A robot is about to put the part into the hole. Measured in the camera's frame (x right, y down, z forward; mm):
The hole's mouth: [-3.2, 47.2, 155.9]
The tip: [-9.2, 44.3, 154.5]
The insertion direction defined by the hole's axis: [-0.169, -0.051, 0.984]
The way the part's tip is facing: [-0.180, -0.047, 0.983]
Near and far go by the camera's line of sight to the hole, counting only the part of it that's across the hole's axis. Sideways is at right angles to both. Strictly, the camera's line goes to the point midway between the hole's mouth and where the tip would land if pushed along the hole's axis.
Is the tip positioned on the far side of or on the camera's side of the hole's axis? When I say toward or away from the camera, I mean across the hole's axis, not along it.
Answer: Camera's side
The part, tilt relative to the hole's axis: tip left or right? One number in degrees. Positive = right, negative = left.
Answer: -1
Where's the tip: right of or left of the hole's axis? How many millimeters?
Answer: Left, 4.8 mm
